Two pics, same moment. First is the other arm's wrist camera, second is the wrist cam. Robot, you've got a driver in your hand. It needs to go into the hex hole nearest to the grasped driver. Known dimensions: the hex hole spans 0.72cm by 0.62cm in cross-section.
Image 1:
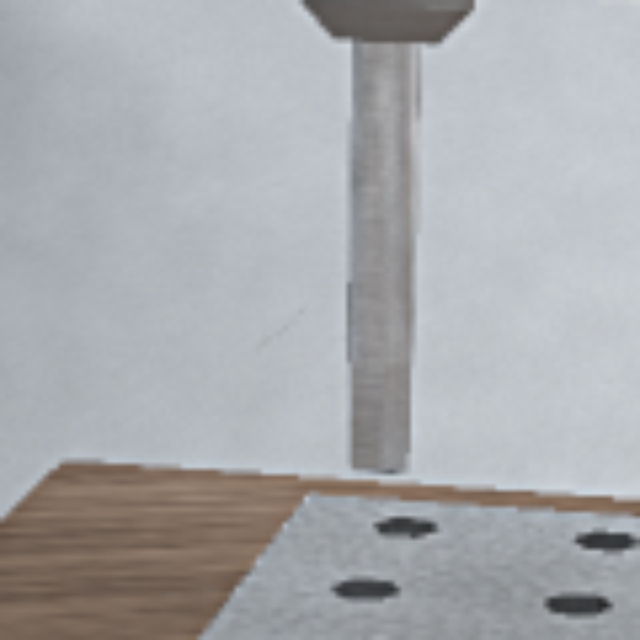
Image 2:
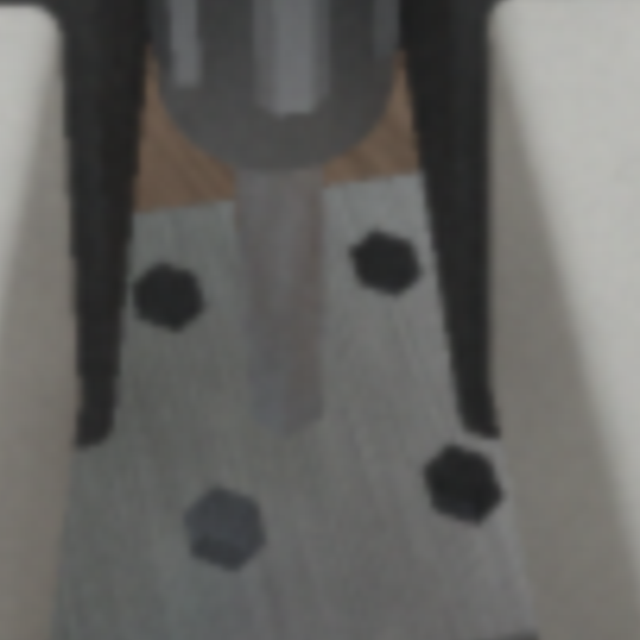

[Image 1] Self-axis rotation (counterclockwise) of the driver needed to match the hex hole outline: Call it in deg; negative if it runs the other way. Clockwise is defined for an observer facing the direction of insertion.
14
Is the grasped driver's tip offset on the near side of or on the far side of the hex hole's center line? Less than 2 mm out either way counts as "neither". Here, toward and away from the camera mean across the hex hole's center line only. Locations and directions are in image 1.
Near side
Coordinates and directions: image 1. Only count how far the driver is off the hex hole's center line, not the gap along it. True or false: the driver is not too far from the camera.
True
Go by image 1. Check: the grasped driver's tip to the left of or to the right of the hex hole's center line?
Right
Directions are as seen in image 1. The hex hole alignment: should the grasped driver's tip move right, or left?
Left
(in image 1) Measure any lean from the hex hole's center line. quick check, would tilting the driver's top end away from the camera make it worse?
yes
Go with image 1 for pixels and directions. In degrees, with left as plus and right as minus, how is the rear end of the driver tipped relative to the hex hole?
-2°
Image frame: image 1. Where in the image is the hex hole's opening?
x=365, y=589
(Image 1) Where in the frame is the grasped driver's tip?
x=378, y=470
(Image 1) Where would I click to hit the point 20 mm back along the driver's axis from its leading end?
x=382, y=252
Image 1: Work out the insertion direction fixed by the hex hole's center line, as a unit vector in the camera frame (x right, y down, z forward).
[-0.03, 0.88, 0.47]
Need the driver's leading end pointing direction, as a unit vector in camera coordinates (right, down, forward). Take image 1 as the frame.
[-0.04, 0.94, 0.33]
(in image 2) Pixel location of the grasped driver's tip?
x=285, y=402
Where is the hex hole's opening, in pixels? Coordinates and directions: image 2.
x=224, y=528
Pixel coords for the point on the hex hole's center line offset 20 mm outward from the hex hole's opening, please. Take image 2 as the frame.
x=254, y=386
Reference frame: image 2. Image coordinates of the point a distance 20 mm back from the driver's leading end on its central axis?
x=281, y=255
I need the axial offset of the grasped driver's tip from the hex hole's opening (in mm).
13
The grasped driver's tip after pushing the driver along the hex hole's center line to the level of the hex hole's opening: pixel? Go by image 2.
x=264, y=493
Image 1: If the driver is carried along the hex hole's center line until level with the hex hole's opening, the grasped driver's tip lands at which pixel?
x=379, y=603
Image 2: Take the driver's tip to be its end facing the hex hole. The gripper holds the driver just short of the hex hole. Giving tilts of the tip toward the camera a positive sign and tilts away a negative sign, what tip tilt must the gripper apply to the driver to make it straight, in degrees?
+4°
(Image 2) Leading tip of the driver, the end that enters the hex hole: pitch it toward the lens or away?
Toward the lens
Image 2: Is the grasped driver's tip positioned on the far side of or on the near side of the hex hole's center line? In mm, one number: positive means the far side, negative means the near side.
4
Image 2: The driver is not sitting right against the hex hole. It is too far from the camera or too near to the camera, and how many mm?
Too far from the camera, by 4 mm.
